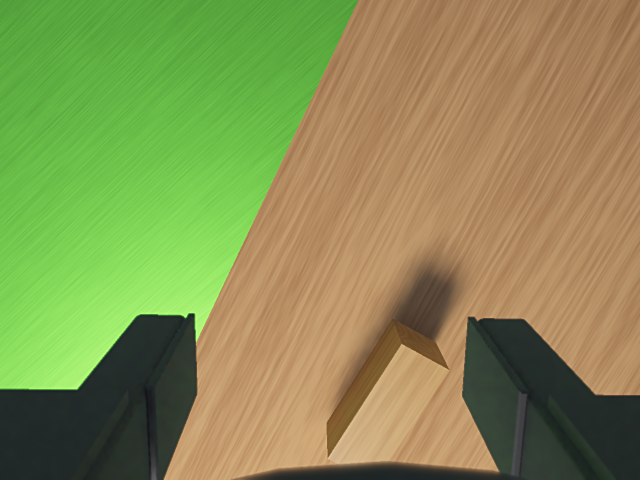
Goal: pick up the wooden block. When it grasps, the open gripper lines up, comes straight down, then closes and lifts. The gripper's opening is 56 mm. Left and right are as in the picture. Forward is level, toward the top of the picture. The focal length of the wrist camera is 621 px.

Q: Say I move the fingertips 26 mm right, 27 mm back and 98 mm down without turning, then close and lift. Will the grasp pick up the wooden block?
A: No.

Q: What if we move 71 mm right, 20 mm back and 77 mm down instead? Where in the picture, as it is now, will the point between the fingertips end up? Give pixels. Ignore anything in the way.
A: [535, 316]

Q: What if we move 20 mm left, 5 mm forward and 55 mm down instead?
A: [258, 263]

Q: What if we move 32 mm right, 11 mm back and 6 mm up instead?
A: [488, 418]

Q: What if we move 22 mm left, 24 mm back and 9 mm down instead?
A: [235, 433]

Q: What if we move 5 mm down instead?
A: [330, 346]
